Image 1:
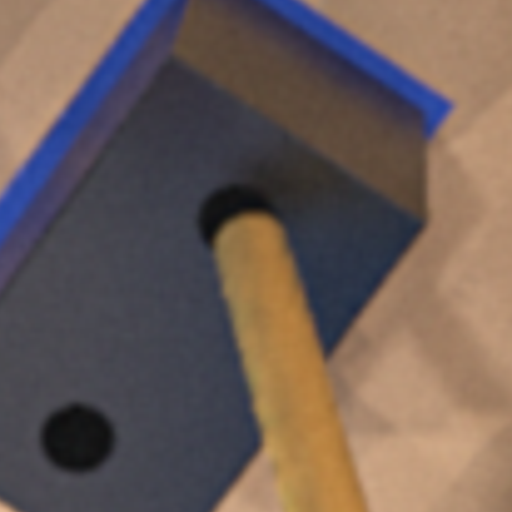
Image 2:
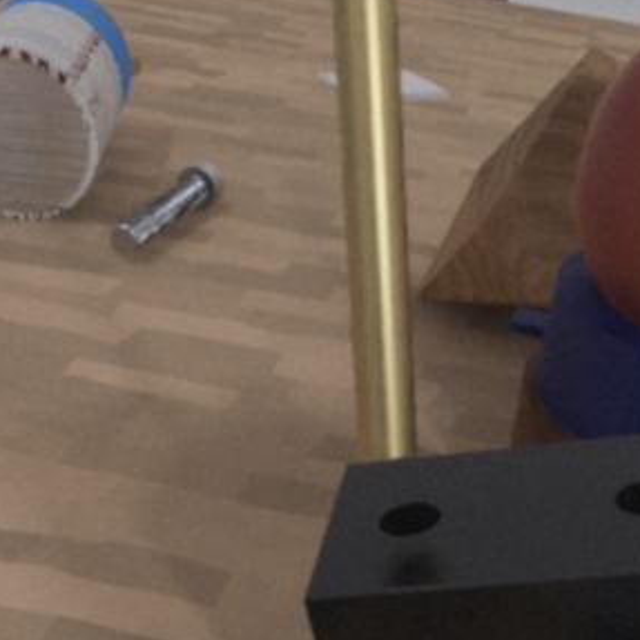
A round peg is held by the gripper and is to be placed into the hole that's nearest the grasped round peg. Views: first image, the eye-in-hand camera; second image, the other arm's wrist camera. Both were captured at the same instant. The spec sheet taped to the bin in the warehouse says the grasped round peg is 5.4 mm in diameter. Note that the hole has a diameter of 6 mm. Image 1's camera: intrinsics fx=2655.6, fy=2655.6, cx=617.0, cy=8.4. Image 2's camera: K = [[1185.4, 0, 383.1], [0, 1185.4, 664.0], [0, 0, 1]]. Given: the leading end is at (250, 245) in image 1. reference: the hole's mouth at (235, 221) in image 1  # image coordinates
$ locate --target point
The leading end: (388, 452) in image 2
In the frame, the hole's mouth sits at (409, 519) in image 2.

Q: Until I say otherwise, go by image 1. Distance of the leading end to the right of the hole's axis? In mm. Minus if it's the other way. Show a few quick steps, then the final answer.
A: Leading end at (250, 245), hole at (235, 221)
Gap along the axis ≈ 6.5 mm
Pushed straight in, it lands at (255, 218)
Its miss has a component of 19.0 px right
Scale that way ≈ 12.99 px/mm
Offset = 19.0 / 12.99 = 1.5 mm
Answer: 1.5
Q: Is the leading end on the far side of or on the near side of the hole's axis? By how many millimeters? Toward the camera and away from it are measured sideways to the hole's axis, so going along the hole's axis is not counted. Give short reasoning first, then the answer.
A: Image 1: leading end at (250, 245), hole at (235, 221)
Image 2: leading end at (388, 452), hole at (409, 519)
Let g be the gap along the axis, d the offset away from image 1's camera, and s the offset to the right in image 1
s ≈ 1.5 mm
In image 1 it looks 1.6 mm out along the axis: 0.32 g + 0.95 d - 0.01 s = 1.6
In image 2 it looks 6.3 mm out along the axis: 0.87 g + 0.11 d + 0.49 s = 6.3
Solving: g = 6.5 mm, d = -0.5 mm
Answer: Near side, 0.5 mm
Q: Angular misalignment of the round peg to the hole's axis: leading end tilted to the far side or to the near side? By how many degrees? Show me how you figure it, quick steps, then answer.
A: Leading end at (250, 245)
30 mm back along its center line: (320, 489)
If it were straight, that would be at (225, 396)
The difference has a component of 86.9 px to the far side
At about 14.42 px/mm, that's 86.9 / 14.42 = 6.0 mm
Its tail end leans asin(6.0 / 30) = 12° that way, so its leading end points to the near side
Answer: Near side, 12 degrees
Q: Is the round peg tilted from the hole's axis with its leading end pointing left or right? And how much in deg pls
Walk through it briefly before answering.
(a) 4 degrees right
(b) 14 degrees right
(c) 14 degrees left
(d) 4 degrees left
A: Leading end at (250, 245)
30 mm back along its center line: (320, 489)
If it were straight, that would be at (225, 396)
The difference has a component of 110.8 px right
At about 15.47 px/mm, that's 110.8 / 15.47 = 7.2 mm
Its tail end leans asin(7.2 / 30) = 14° that way, so its leading end points left
Answer: c
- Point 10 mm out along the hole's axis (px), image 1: (227, 263)
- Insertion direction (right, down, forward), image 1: [-0.08, -0.24, 0.97]
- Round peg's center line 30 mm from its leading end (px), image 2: (369, 90)
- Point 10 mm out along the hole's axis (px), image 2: (390, 423)
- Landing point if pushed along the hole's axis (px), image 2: (400, 514)
